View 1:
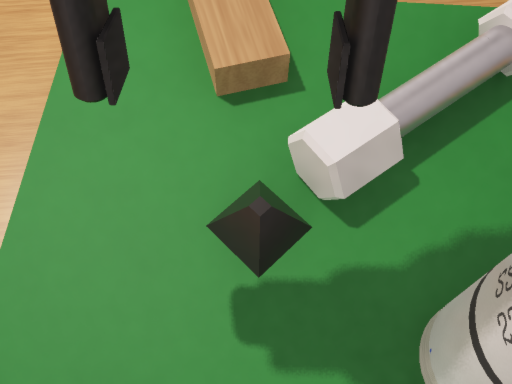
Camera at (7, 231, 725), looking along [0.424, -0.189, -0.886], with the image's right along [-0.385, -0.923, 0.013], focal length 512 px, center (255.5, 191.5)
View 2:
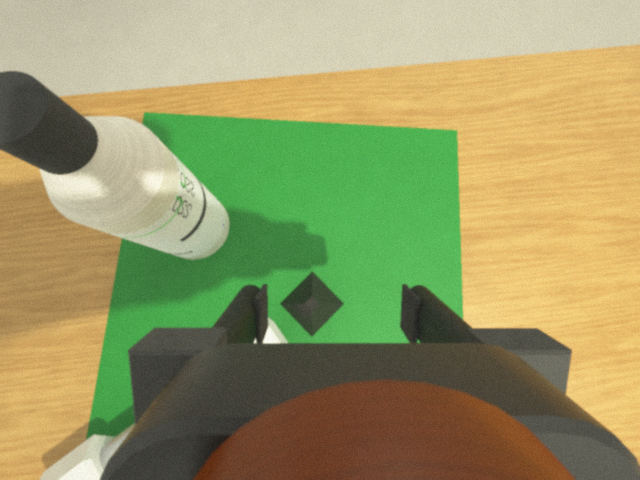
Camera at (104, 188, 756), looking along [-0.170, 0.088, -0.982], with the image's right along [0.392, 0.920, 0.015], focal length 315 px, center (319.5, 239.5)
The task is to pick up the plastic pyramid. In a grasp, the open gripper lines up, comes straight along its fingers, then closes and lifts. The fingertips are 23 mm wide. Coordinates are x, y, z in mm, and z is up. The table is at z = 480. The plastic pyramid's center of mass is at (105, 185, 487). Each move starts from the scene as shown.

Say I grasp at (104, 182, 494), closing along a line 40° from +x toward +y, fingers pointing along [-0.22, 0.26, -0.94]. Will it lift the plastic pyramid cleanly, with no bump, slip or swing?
No

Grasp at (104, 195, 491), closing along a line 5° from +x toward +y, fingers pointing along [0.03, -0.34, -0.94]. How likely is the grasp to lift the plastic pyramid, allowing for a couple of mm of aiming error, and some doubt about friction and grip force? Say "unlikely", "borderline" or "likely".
unlikely
